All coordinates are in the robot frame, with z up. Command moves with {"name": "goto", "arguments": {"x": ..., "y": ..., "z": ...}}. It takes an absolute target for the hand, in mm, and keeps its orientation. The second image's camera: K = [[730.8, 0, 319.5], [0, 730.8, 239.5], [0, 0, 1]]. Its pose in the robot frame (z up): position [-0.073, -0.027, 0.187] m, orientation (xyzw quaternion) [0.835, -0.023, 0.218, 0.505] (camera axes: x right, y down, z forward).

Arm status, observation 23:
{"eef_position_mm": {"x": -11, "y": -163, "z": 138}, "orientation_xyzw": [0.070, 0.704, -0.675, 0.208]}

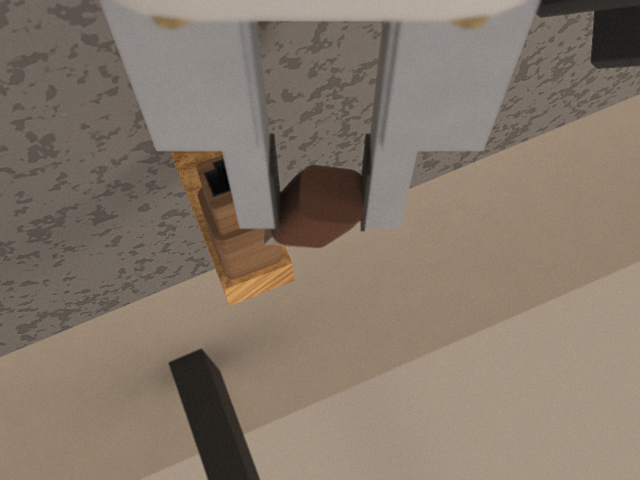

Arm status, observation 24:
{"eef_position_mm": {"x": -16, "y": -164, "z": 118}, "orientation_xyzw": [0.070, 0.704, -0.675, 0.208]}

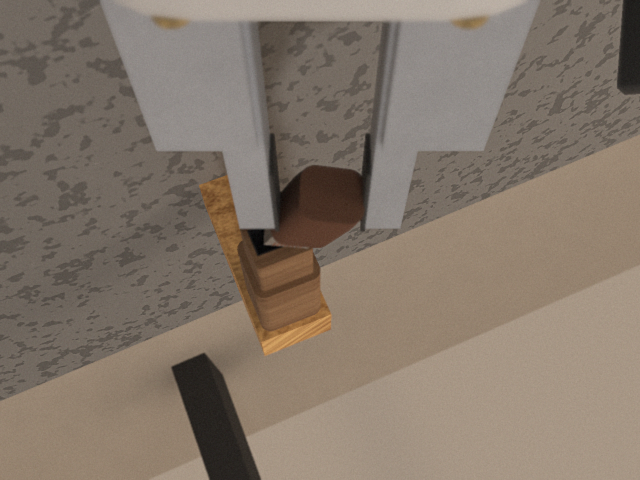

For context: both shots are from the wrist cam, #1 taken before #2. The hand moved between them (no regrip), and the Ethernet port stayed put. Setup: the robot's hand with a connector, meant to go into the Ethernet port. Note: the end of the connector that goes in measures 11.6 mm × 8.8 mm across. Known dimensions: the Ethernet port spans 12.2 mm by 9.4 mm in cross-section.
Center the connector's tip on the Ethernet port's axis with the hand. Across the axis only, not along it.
{"name": "goto", "arguments": {"x": -18, "y": -164, "z": 115}}
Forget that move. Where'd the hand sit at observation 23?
{"x": -11, "y": -163, "z": 138}
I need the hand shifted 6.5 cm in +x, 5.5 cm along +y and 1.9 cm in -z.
{"name": "goto", "arguments": {"x": 49, "y": -109, "z": 99}}
